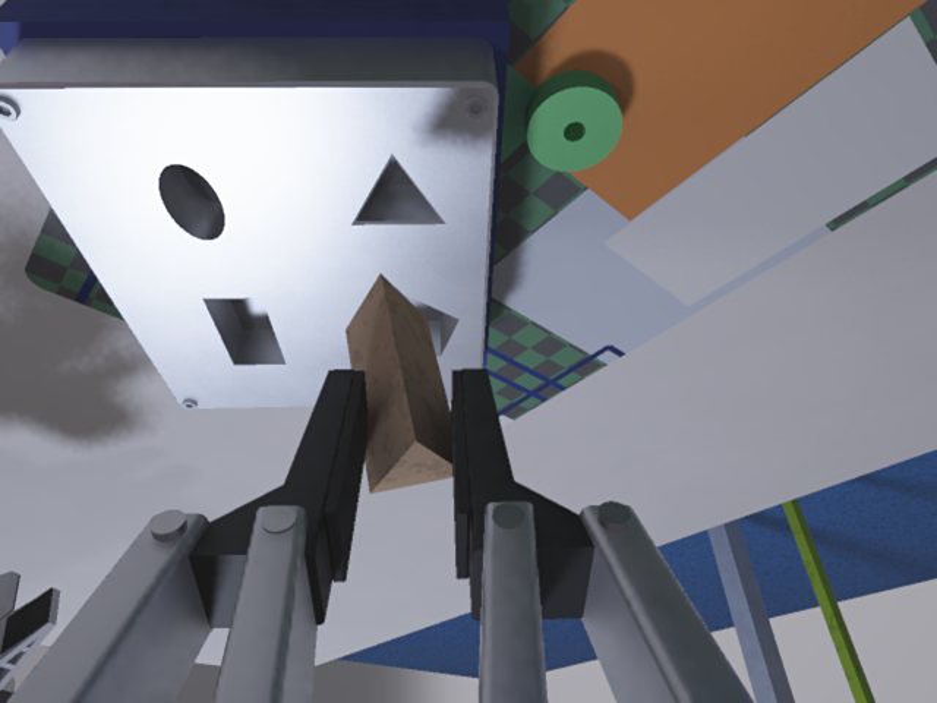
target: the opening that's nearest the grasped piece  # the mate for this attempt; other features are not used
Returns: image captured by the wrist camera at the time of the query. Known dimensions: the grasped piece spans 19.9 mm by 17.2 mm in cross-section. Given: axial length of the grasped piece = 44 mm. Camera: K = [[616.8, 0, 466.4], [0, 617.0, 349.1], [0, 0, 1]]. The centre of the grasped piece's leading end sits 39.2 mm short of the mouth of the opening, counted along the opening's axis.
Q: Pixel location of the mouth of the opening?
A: [396, 202]
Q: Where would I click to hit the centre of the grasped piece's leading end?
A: [384, 307]
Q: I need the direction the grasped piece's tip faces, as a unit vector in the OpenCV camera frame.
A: [-0.23, -0.77, 0.60]
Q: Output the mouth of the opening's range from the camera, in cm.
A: 17.6 cm
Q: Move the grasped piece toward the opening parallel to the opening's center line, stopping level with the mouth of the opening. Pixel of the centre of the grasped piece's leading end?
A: [391, 201]
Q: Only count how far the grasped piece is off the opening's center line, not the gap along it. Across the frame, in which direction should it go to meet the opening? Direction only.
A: right
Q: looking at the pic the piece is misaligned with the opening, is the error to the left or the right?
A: to the left
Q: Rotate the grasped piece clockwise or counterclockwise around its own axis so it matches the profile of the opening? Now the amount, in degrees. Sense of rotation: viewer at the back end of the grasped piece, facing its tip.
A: counterclockwise, 1 deg
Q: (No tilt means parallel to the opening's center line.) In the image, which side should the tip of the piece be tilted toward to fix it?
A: Right
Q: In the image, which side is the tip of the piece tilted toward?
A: Left
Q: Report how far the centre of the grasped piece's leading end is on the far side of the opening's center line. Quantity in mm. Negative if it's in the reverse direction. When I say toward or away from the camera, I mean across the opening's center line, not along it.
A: 0
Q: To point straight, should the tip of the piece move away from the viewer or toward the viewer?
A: toward
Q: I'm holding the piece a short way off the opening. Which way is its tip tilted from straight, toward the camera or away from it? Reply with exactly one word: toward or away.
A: away
